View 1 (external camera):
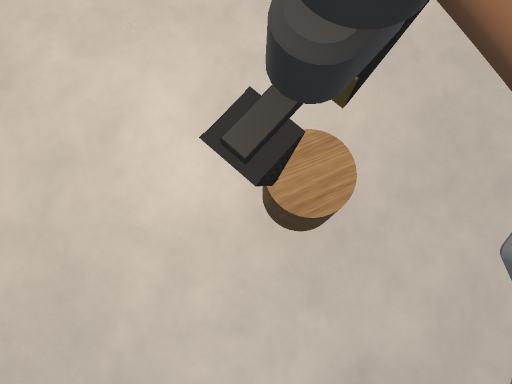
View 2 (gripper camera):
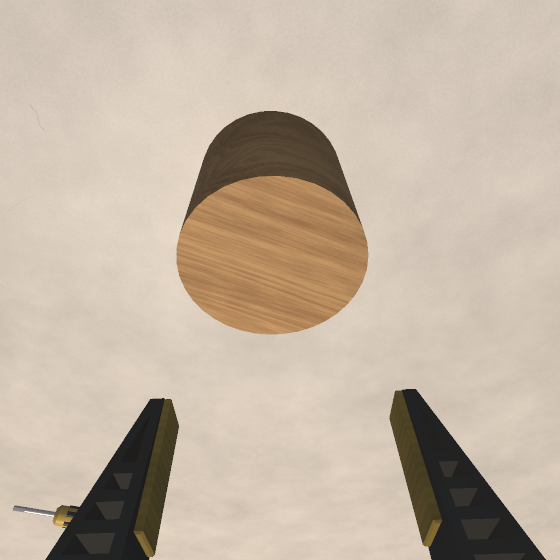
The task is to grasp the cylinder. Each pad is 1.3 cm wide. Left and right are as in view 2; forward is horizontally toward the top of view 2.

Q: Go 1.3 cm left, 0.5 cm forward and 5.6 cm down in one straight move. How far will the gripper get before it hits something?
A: About 5.3 cm
